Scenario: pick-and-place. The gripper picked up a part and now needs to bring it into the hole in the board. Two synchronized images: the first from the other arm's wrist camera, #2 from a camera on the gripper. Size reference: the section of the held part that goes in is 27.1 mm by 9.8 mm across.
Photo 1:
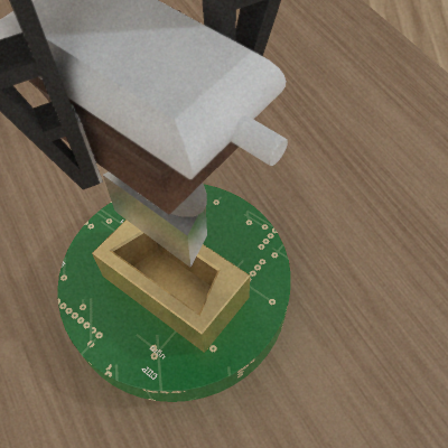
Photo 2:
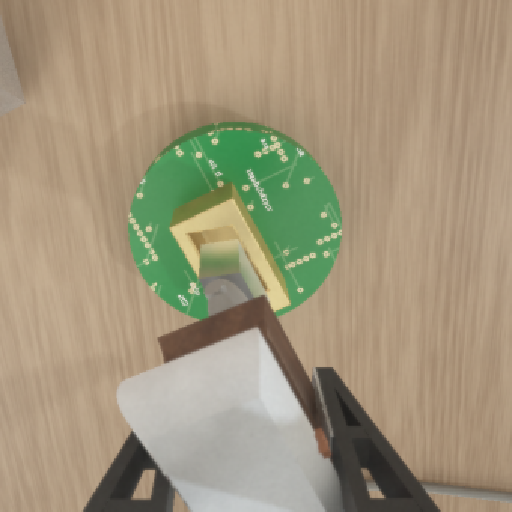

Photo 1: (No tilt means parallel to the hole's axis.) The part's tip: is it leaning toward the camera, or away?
away
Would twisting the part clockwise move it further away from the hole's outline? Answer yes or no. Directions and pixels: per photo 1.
Yes
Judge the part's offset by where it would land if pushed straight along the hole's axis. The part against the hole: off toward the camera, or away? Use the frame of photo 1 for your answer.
away
